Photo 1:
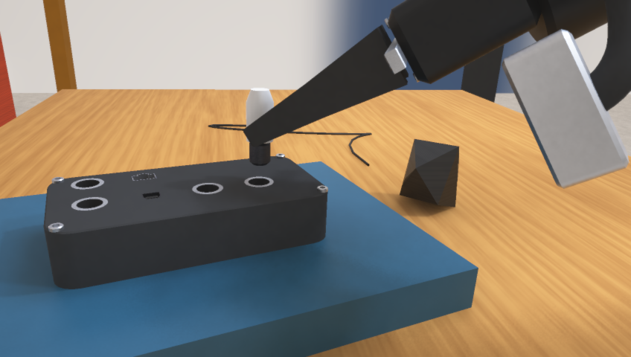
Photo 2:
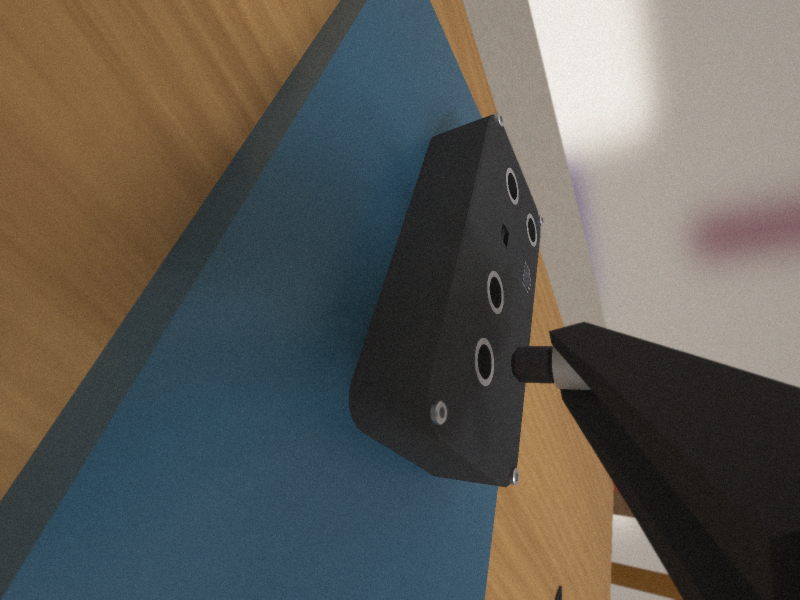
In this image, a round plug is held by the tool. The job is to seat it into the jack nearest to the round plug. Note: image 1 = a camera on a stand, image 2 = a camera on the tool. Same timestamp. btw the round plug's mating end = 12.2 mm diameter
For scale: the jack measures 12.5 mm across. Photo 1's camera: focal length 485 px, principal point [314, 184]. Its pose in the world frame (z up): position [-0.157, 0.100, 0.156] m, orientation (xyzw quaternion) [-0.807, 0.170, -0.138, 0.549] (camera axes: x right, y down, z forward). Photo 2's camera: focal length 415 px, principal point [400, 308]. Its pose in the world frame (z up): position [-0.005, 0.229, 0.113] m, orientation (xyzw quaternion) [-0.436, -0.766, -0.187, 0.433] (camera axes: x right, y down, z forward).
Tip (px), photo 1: [259, 163]
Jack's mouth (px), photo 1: [259, 181]
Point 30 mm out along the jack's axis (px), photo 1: [258, 132]
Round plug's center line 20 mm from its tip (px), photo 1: [259, 129]
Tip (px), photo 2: [515, 364]
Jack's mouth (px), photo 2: [484, 361]
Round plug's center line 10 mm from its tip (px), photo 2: [545, 364]
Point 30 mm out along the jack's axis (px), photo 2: [574, 359]
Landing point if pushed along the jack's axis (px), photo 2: [485, 364]
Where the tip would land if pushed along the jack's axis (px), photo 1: [259, 181]

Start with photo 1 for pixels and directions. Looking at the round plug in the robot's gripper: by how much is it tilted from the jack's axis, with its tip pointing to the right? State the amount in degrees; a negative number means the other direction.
0

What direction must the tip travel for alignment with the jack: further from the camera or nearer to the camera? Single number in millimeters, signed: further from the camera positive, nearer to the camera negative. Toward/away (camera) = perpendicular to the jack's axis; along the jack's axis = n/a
-1.0

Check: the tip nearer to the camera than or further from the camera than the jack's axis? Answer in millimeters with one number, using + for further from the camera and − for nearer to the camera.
1.0

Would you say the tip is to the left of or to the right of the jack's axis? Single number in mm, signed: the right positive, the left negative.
0.6
